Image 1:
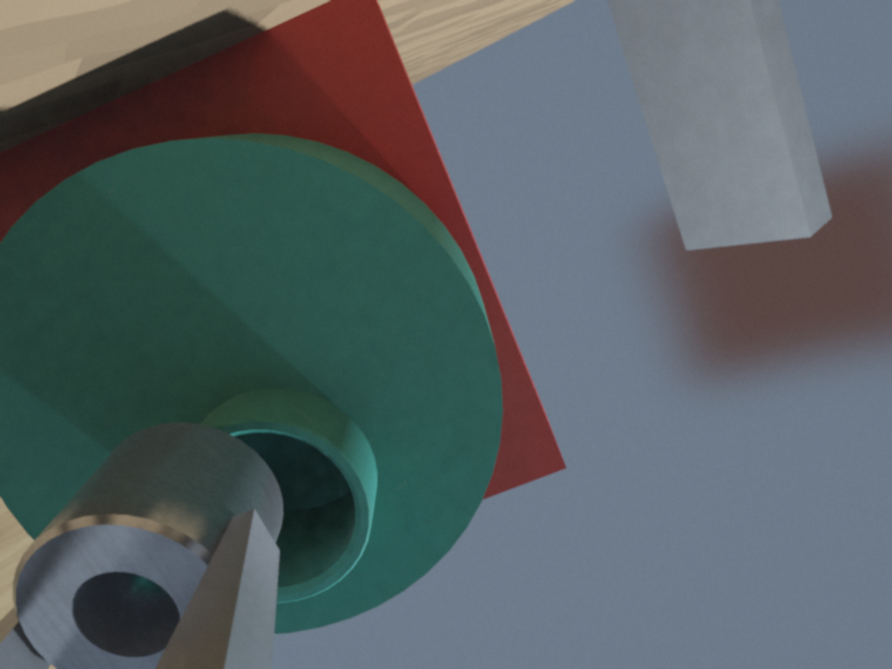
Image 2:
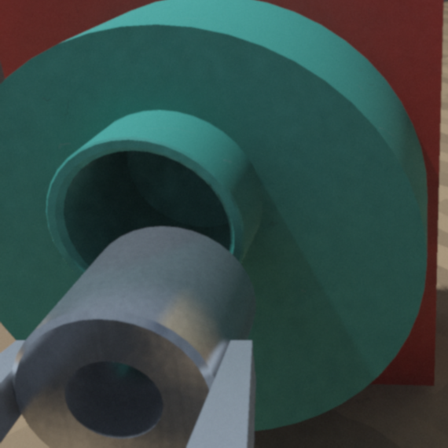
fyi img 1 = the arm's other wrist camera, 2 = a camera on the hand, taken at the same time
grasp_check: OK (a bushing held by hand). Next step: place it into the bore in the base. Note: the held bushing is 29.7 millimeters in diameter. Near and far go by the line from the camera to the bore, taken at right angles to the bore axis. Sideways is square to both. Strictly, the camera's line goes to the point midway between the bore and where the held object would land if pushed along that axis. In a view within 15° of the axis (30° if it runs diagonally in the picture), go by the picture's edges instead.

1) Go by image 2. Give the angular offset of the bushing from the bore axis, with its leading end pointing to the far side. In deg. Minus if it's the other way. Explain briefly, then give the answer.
If it were straight, the bushing would be seen about 42° from end-on
It's seen about 39° from end-on
Its back end leans 42 - 39 = 3° to the near side, so its leading end points to the far side
=> 3
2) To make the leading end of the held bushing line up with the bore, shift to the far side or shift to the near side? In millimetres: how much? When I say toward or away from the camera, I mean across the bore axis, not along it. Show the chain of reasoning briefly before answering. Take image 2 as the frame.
Image 2: leading end at (173, 299), bore at (145, 230)
Image 1: leading end at (191, 503), bore at (265, 516)
Let g be the gap along the axis, d the offset away from image 2's camera, and s the offset to the right in image 2
s ≈ 11.3 mm
In image 2 it looks 7.2 mm out along the axis: 0.62 g + 0.78 d - 0.06 s = 7.2
In image 1 it looks 2.1 mm out along the axis: 0.56 g - 0.82 d + 0.14 s = 2.1
Solving: g = 7.3 mm, d = 4.3 mm
=> 4.3 mm to the near side
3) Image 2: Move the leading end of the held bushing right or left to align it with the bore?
Left
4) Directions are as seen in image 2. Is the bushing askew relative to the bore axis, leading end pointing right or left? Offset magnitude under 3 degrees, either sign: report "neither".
neither
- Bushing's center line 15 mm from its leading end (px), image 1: (156, 564)
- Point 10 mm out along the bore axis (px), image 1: (252, 549)
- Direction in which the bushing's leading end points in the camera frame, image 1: [0.00, -0.35, 0.94]
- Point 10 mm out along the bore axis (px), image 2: (120, 260)
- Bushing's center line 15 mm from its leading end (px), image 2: (141, 354)
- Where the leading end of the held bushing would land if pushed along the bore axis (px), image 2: (187, 276)
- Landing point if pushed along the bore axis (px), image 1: (205, 481)
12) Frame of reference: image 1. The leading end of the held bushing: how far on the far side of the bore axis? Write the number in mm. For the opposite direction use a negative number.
-1.3
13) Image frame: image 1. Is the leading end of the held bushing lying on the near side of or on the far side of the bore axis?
Near side
